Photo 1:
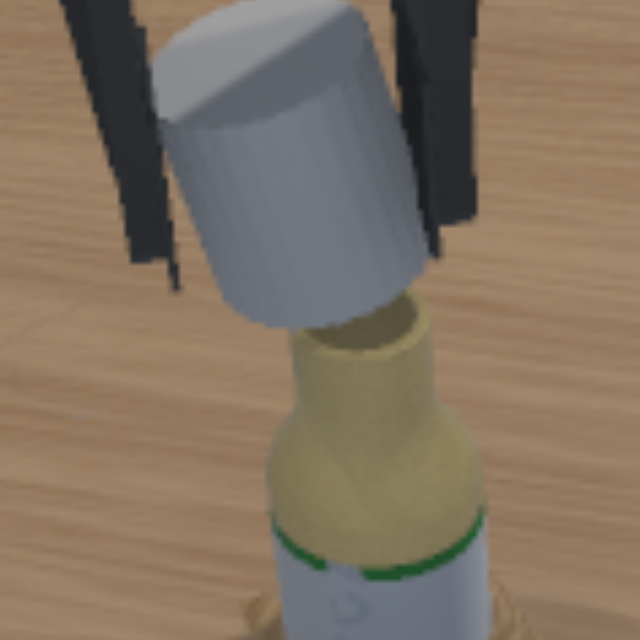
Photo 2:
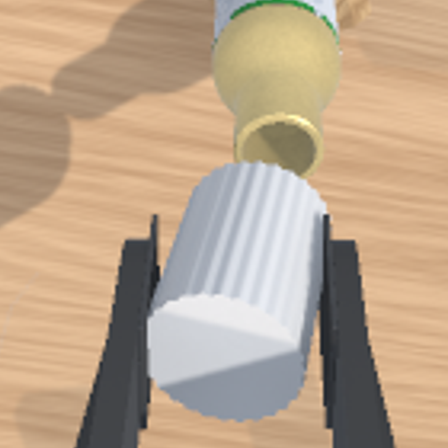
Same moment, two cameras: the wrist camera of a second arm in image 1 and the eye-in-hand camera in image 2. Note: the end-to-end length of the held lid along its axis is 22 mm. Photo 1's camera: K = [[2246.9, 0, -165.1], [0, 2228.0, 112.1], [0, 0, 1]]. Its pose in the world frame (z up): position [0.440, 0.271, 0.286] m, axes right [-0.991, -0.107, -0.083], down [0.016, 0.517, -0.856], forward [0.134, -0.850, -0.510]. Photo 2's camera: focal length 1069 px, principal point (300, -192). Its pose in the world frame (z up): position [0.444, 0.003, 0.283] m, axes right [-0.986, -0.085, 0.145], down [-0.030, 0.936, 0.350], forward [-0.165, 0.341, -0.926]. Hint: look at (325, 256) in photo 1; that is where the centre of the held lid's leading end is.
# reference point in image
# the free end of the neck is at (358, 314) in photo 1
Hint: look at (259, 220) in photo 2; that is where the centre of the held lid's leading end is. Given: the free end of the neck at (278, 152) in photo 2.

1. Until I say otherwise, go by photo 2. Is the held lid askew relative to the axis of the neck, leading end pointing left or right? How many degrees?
11° right
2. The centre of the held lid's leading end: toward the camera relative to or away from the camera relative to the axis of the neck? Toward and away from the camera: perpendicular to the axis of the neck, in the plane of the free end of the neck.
Away
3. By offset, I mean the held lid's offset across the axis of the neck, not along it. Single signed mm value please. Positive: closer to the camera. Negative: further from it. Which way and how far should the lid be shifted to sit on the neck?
3.1
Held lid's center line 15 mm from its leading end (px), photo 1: (277, 124)
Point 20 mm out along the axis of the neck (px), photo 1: (342, 136)
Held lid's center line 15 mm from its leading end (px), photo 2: (235, 310)
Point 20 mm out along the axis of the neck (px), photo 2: (281, 262)
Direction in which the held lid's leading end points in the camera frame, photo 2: [0.16, -0.36, 0.92]
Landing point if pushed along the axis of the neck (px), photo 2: (259, 170)
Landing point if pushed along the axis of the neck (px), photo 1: (333, 340)
